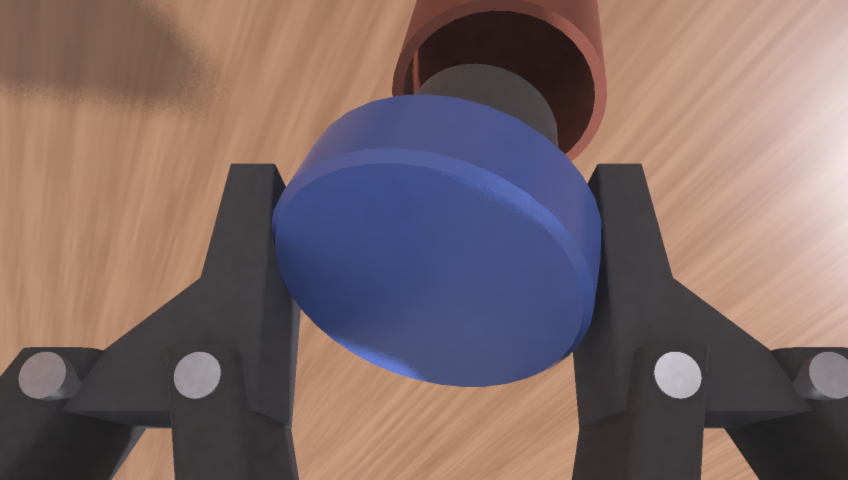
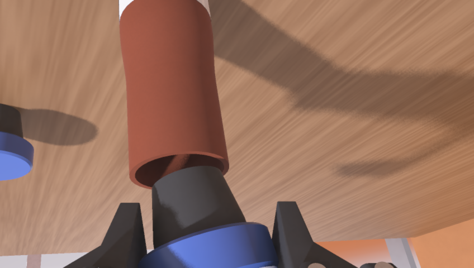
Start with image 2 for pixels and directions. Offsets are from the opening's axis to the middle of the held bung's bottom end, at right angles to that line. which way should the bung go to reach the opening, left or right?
left
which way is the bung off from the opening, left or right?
right
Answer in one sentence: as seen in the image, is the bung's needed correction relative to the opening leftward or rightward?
Its needed correction is leftward.
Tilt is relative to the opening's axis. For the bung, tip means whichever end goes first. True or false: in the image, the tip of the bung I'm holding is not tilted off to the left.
False
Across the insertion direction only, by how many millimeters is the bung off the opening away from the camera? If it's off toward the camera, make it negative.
-2.4 mm
